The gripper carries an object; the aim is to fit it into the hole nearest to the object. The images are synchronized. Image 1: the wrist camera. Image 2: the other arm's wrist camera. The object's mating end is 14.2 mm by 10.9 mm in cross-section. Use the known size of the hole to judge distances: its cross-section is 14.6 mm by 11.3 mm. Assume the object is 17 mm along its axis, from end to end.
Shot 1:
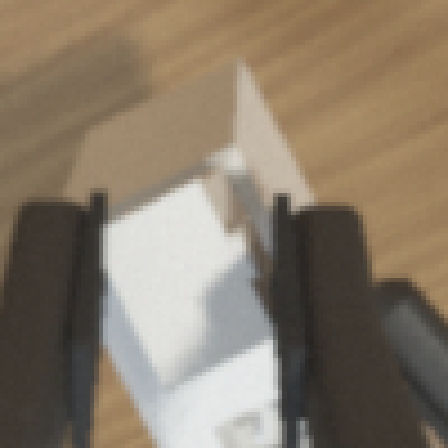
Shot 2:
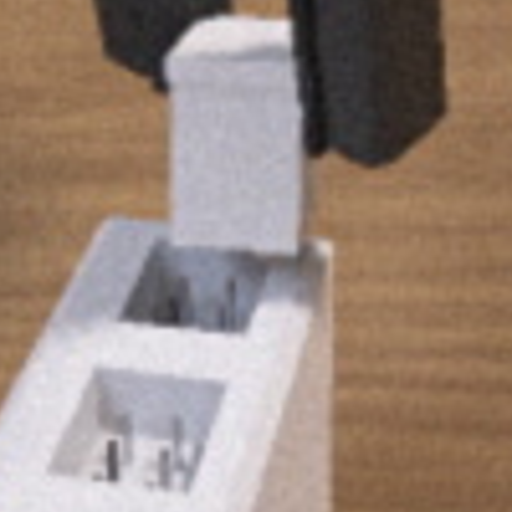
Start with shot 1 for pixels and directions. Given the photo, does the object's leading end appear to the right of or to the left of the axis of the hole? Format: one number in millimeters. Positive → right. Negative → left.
0.5

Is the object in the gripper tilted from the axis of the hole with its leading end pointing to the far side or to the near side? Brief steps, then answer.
Leading end at [207, 250]
10 mm back along its center line: [193, 270]
If it were straight, that would be at [204, 288]
The difference has a component of 15.5 px to the near side
At about 10.11 px/mm, that's 15.5 / 10.11 = 1.5 mm
Its tail end leans asin(1.5 / 10) = 9° that way, so its leading end points to the far side
=> far side

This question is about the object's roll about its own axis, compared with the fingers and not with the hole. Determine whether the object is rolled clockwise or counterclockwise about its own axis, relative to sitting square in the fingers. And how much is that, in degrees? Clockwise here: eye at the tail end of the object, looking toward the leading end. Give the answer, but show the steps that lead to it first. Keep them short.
Across its leading end, its midline runs from [175, 187] to [240, 314]
Square in the fingers, that would run from [208, 180] to [206, 321]
So it's rolled about 29° counterclockwise
=> counterclockwise, 29°

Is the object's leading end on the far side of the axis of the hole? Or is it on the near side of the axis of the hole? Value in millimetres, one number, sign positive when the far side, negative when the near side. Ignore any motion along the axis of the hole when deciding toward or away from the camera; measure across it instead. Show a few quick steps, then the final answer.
Shot 1: leading end at [207, 250], hole at [199, 289]
Shot 2: leading end at [248, 225], hole at [199, 284]
Let g be the gap along the axis, d the offset away from shot 1's camera, and s the offset to the right in shot 1
s ≈ 0.5 mm
In shot 1 it looks -3.9 mm out along the axis: 0.37 g + 0.93 d = -3.9
In shot 2 it looks 5.2 mm out along the axis: 0.85 g - 0.37 d - 0.38 s = 5.2
Solving: g = 3.8 mm, d = -5.7 mm
=> -5.7

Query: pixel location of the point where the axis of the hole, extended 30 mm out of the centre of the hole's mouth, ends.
[185, 423]

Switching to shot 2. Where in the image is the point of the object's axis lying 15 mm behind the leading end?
[250, 61]

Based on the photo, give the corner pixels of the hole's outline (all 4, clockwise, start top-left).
[156, 236], [277, 248], [246, 336], [115, 322]

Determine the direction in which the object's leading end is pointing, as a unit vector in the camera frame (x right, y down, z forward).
[0.01, 0.96, 0.29]

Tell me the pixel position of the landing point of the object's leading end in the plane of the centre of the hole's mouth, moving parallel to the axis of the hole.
[248, 261]

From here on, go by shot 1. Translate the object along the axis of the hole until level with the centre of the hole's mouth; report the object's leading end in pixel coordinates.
[209, 237]
